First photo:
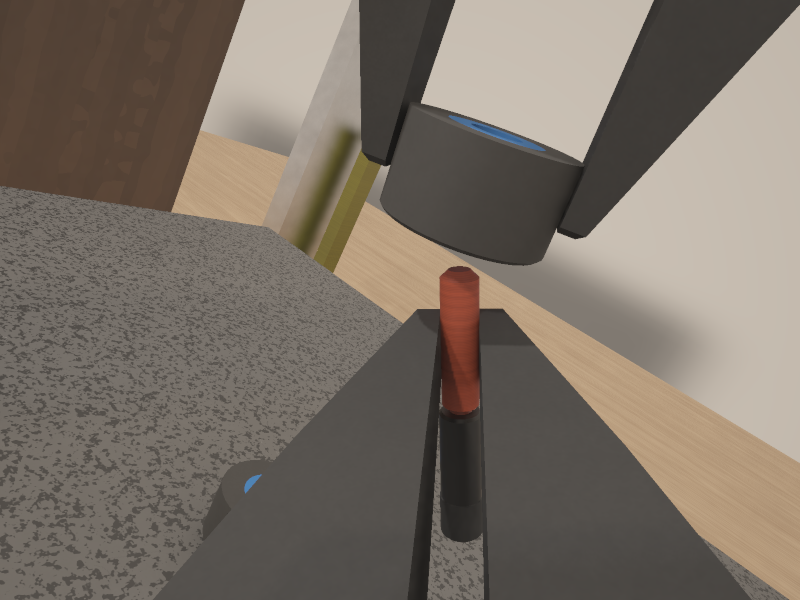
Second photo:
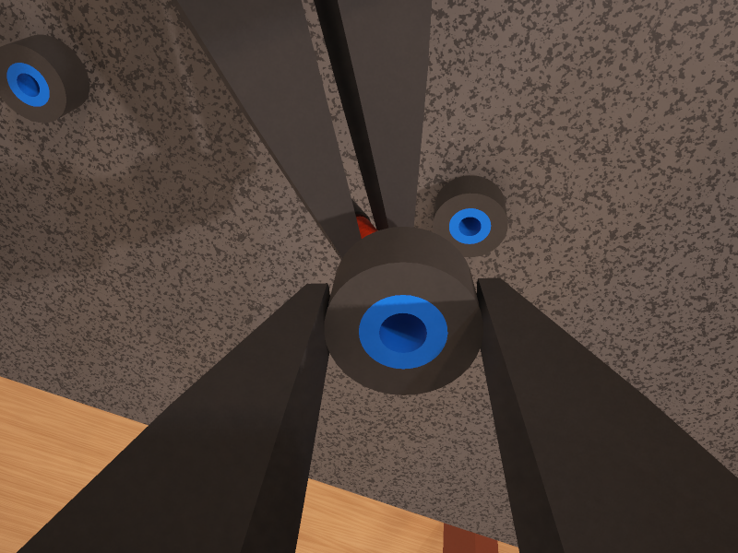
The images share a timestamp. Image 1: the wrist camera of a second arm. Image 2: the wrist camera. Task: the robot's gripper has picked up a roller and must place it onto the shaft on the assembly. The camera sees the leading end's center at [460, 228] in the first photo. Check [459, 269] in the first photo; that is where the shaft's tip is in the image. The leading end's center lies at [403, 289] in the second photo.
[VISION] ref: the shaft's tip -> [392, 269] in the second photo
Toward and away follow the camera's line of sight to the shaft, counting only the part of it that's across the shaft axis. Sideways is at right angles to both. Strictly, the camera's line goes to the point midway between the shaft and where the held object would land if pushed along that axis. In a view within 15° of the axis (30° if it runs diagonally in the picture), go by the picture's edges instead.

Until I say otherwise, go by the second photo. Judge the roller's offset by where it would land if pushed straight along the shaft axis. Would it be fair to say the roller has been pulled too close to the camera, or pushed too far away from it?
pushed
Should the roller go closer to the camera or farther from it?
Closer
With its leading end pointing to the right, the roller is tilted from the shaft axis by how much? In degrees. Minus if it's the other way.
18
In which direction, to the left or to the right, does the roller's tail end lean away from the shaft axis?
left
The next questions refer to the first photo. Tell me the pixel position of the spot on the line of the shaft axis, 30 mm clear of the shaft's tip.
[457, 109]
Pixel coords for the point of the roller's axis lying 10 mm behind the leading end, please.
[478, 180]
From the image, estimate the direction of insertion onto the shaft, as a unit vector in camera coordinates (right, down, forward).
[0.04, 0.95, 0.31]
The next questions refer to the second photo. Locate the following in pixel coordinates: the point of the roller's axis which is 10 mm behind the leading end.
[403, 310]
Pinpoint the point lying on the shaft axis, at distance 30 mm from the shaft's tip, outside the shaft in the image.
[441, 329]
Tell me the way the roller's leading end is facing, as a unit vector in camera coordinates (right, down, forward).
[0.06, -0.47, 0.88]
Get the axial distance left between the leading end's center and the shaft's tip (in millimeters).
7.7
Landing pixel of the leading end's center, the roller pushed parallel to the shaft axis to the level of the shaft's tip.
[392, 275]
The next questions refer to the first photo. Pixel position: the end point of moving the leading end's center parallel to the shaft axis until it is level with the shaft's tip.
[460, 266]
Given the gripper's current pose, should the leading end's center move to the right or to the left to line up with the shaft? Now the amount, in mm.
0.3 mm left
